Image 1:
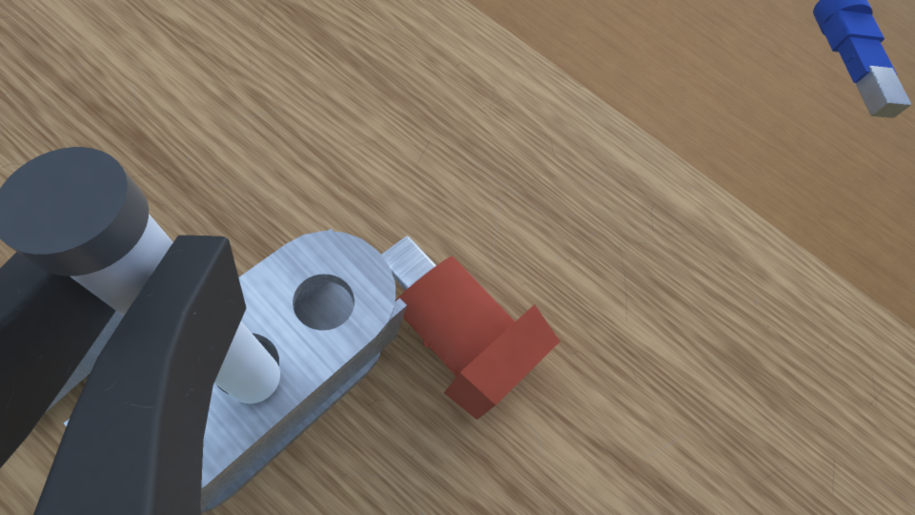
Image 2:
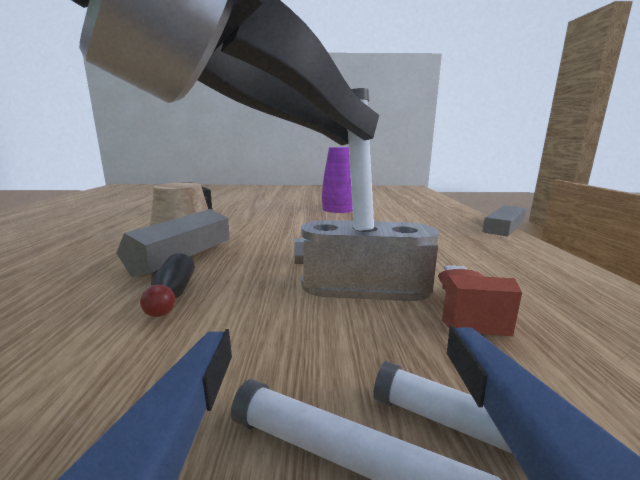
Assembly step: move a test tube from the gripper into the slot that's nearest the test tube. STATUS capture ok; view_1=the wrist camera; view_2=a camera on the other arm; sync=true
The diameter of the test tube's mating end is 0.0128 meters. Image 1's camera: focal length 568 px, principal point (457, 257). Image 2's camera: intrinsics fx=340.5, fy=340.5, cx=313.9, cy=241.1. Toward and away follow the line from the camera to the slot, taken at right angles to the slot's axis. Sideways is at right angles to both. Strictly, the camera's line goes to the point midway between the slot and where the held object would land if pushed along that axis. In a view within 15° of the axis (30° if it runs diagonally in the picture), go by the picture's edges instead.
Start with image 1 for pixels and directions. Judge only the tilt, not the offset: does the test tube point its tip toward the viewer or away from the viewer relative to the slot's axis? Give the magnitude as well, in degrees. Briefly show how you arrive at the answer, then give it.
Tip at (255, 378)
50 mm back along its center line: (173, 302)
If it were straight, that would be at (221, 309)
The difference has a component of 27.3 px away from the viewer
At about 5.3 px/mm, that's 27.3 / 5.3 = 5.2 mm
Its rear end leans asin(5.2 / 50) = 6° that way, so its tip points toward the viewer
Final answer: Toward, 6°
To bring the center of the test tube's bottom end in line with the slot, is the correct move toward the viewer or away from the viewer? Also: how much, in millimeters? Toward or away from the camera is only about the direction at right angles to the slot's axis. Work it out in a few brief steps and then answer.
Image 1: tip at (255, 378), slot at (245, 364)
Image 2: tip at (364, 228), slot at (364, 228)
Let g be the gap along the axis, d the offset away from image 1's camera, and s the offset to the right in image 1
s ≈ 0.5 mm
In image 1 it looks -4.4 mm out along the axis: 0.3 g + 0.96 d - 0.01 s = -4.4
In image 2 it looks -0.2 mm out along the axis: 0.97 g + 0.25 d - 0.05 s = -0.2
Solving: g = 1.1 mm, d = -4.9 mm
Final answer: Away, 4.9 mm
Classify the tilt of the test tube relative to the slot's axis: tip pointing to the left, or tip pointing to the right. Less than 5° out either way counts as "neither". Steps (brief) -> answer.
Tip at (255, 378)
50 mm back along its center line: (173, 302)
If it were straight, that would be at (221, 309)
The difference has a component of 40.1 px to the left
At about 6.32 px/mm, that's 40.1 / 6.32 = 6.3 mm
Its rear end leans asin(6.3 / 50) = 7° that way, so its tip points to the right
Final answer: Right
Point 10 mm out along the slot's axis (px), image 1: (239, 353)
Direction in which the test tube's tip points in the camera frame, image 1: [-0.03, 0.45, 0.89]
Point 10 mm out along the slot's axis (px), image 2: (365, 213)
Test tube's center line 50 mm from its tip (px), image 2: (359, 148)
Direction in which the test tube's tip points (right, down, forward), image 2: [0.08, 0.98, 0.16]
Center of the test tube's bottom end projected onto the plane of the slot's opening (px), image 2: (364, 230)
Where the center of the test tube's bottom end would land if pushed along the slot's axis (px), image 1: (255, 379)
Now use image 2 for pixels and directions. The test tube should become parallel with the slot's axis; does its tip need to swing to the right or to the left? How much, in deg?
Left, 6°
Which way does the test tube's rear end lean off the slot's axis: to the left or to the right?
Left
